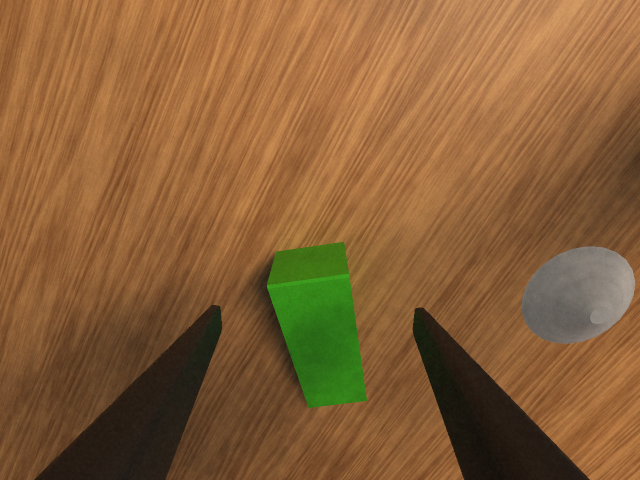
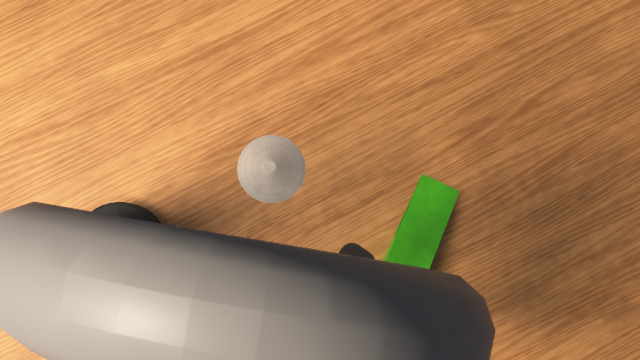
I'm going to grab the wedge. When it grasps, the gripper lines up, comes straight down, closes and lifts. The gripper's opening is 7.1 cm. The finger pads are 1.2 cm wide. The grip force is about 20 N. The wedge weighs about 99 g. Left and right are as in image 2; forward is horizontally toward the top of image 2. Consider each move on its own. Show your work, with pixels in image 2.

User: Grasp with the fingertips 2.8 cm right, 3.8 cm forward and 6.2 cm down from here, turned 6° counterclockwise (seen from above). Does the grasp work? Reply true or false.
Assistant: Open fingertips: (382, 236) and (448, 272)
Their height above the table: 2.6 cm
Way in: clear.
The fingers overlap it by 0.6 cm from their tips.
Width at the pads: 4.1 cm
Once gripped, the pads press on it head-on.
Weight: about 99 g
Center of mass: (411, 252), 0.1 cm horizontally from the middle of where it's gripped
The pads can hold that.
Answer: true

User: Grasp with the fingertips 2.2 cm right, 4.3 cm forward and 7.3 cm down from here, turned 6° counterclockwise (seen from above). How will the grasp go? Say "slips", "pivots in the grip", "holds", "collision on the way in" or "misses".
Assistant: Open fingertips: (375, 231) and (440, 266)
Their height above the table: 1.5 cm
Way in: clear.
The fingers overlap it by 1.6 cm from their tips.
Width at the pads: 4.1 cm
Once gripped, the pads press on it head-on.
Weight: about 99 g
Center of mass: (411, 252), 0.1 cm horizontally from the middle of where it's gripped
The pads can hold that.
Answer: holds

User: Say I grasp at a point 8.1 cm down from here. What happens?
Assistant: Open fingertips: (353, 273) and (414, 315)
Their height above the table: 0.7 cm
Way in: clear.
The fingers overlap it by 3.6 cm from their tips.
They meet a corner or a slope.
That's too steep for friction to hold.
Answer: It slips out of the fingers as they lift.

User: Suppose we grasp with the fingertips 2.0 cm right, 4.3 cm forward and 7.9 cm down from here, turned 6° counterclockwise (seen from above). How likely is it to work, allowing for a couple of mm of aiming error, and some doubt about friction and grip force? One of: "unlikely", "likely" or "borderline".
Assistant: Open fingertips: (372, 231) and (437, 267)
Their height above the table: 0.9 cm
Way in: clear.
The fingers overlap it by 2.2 cm from their tips.
Width at the pads: 4.1 cm
Once gripped, the pads press on it head-on.
Weight: about 99 g
Center of mass: (411, 252), 0.1 cm horizontally from the middle of where it's gripped
The pads can hold that.
Answer: likely

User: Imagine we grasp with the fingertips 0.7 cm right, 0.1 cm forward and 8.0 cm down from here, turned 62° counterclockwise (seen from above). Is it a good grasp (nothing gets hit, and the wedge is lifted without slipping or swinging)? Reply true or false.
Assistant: Open fingertips: (359, 310) and (423, 276)
Their height above the table: 0.8 cm
Way in: a finger hits the wedge at (426, 274).
Answer: false

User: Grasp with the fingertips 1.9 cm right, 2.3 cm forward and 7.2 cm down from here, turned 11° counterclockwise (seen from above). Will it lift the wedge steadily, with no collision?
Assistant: Open fingertips: (370, 255) and (438, 285)
Their height above the table: 1.6 cm
Way in: clear.
The fingers overlap it by 2.2 cm from their tips.
Width at the pads: 3.9 cm
Once gripped, the pads press on it head-on.
Weight: about 99 g
Center of mass: (411, 252), 1.9 cm horizontally from the middle of where it's gripped
The pads can hold that.
Answer: Yes

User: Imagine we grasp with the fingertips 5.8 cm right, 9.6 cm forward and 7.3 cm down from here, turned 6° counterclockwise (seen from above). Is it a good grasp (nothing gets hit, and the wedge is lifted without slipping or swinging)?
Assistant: Open fingertips: (411, 176) and (476, 212)
Their height above the table: 1.5 cm
Way in: clear.
Between the pads: nothing. They close 0.6 cm short of it.
Answer: No
